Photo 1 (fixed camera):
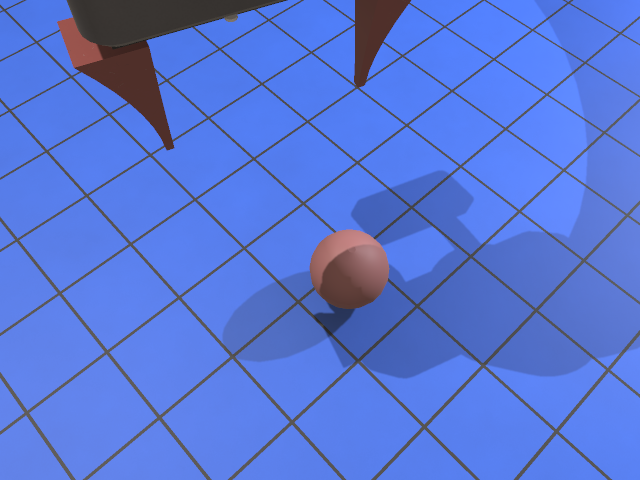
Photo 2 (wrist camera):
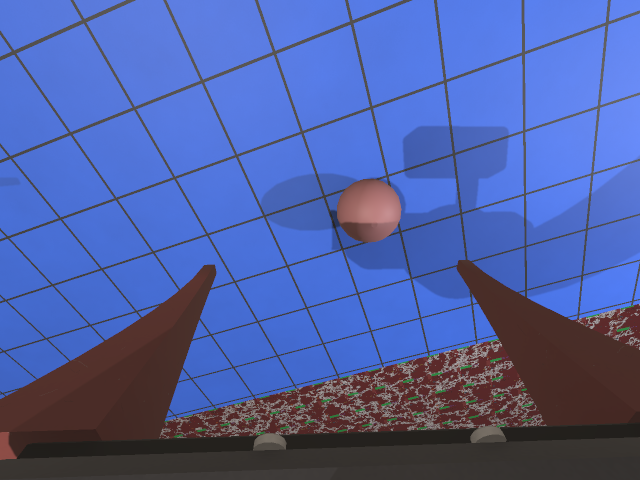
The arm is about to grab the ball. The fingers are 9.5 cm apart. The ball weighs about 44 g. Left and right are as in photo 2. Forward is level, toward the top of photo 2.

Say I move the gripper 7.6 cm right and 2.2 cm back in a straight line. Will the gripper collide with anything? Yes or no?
No
